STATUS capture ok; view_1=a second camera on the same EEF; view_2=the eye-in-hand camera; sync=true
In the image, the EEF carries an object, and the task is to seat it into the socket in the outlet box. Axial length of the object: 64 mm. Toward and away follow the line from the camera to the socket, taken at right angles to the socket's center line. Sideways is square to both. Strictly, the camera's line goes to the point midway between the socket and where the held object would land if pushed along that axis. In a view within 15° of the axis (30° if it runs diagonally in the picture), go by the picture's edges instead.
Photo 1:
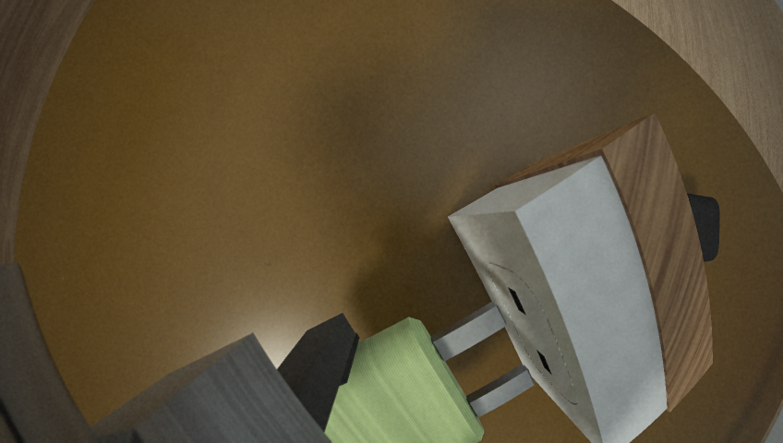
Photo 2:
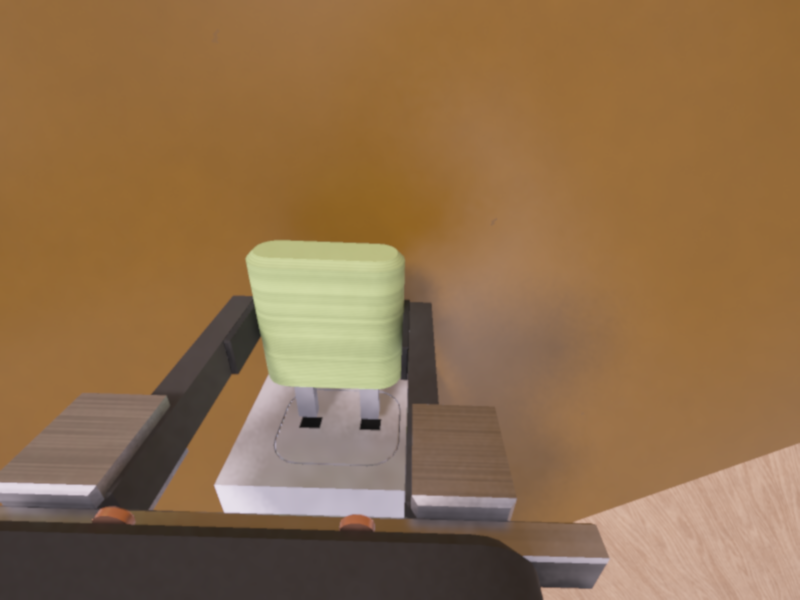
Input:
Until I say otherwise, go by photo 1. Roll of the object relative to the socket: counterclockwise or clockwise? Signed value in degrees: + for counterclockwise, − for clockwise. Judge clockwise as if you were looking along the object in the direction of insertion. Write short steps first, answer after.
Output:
Across its tip, its midline runs from x=495, y=302 to x=532, y=381
Matched to the socket, that would run from x=495, y=302 to x=532, y=381
So it's rolled about 0°
So: 0
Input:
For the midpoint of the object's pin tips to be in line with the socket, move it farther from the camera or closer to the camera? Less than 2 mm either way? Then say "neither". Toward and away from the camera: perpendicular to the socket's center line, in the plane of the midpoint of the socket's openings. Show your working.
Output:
Photo 1: tip at x=516, y=345, socket at x=531, y=333
Photo 2: tip at x=339, y=414, socket at x=340, y=423
Let g be the gap along the axis, d the offset away from photo 1's camera, and s the offset downward in photo 1
s ≈ 0.3 mm
In photo 1 it looks 5.2 mm out along the axis: 0.98 g + 0.21 d = 5.2
In photo 2 it looks 3.1 mm out along the axis: 0.67 g + 0.7 d - 0.24 s = 3.1
Solving: g = 5.5 mm, d = -0.7 mm
So: neither
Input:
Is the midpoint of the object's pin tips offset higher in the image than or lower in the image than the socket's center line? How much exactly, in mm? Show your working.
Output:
Tip at x=516, y=345, socket at x=531, y=333
Gap along the axis ≈ 5.4 mm
Pushed straight in, it lands at x=532, y=334
Its miss has a component of 1.1 px down in the image
Scale that way ≈ 3.54 px/mm
Offset = 1.1 / 3.54 = 0.3 mm
So: 0.3 mm lower
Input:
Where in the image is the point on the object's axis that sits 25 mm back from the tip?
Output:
x=433, y=391
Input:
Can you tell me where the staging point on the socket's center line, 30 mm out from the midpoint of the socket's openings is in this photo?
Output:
x=434, y=389
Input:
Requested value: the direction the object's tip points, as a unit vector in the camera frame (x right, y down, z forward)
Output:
[0.87, -0.49, 0.00]
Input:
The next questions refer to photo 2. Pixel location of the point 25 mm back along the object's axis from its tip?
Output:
x=335, y=360
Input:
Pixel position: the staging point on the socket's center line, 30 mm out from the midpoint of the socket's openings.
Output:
x=335, y=360
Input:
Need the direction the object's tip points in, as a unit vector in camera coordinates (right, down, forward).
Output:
[-0.04, 0.86, 0.51]
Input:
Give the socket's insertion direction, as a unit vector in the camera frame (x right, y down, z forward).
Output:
[-0.04, 0.86, 0.51]
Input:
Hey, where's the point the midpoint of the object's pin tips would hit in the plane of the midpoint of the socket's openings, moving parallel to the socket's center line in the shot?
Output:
x=340, y=424
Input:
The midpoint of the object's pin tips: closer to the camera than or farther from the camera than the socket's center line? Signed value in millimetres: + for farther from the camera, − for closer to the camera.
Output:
-0.7
